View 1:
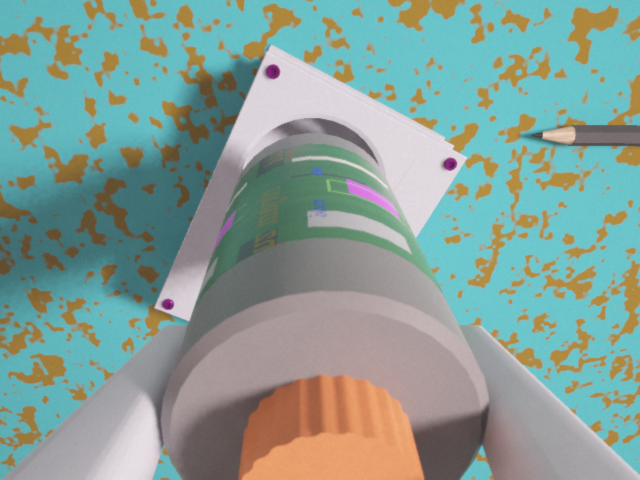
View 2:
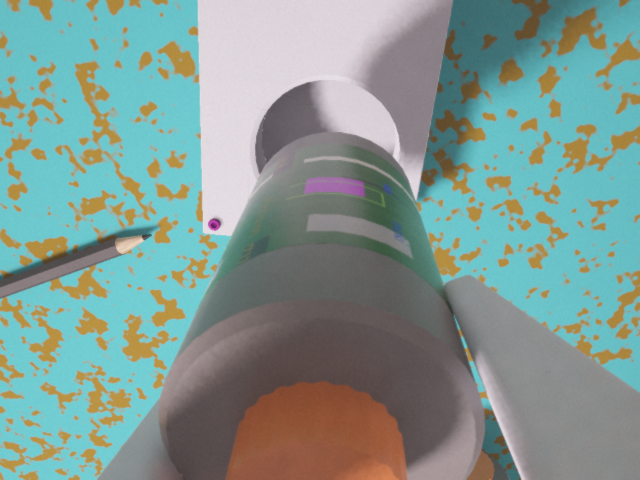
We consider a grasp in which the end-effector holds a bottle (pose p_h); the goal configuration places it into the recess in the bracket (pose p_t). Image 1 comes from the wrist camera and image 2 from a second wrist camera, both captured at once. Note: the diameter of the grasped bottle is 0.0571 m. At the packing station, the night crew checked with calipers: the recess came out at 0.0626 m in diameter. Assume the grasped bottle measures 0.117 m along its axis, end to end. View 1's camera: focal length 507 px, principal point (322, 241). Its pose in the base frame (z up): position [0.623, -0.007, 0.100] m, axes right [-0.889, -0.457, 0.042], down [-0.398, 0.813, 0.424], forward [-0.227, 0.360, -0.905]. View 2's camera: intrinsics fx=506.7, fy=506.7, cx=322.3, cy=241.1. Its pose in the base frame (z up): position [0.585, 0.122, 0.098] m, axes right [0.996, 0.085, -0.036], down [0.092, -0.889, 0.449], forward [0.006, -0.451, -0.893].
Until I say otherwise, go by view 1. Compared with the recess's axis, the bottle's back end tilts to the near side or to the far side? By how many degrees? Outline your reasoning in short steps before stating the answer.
If it were straight, the bottle would be seen about 22° from end-on
It's seen about 22° from end-on
Its back end leans 22 - 22 = 0°
So: 0°
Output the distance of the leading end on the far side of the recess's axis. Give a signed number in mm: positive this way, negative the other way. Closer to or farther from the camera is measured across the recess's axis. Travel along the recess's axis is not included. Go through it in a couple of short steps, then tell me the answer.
View 1: leading end at (312, 211), recess at (311, 189)
View 2: leading end at (332, 209), recess at (327, 155)
Let g be the gap along the axis, d the offset away from view 1's camera, and s the offset to the right in view 1
s ≈ -0.3 mm
In view 1 it looks 7.7 mm out along the axis: 0.33 g + 0.94 d = 7.7
In view 2 it looks 18.8 mm out along the axis: 0.29 g - 0.82 d + 0.48 s = 18.8
Solving: g = 44.4 mm, d = -7.4 mm
So: -7.4
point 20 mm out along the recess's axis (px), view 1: (312, 205)
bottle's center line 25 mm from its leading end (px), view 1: (314, 241)
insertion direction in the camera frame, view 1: [-0.04, -0.42, 0.90]
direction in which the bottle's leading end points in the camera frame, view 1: [-0.04, -0.43, 0.90]
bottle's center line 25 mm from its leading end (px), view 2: (331, 240)
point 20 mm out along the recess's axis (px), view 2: (325, 170)
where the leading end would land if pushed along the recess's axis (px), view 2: (334, 169)
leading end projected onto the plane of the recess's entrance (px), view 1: (310, 173)
